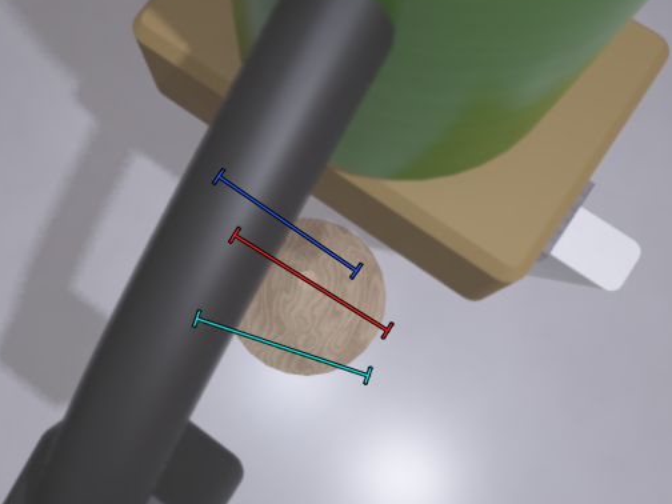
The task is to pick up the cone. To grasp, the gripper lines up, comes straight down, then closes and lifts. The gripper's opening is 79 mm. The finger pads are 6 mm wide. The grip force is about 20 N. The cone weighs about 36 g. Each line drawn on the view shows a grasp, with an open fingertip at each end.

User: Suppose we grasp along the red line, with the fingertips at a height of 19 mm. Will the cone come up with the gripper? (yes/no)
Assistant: no
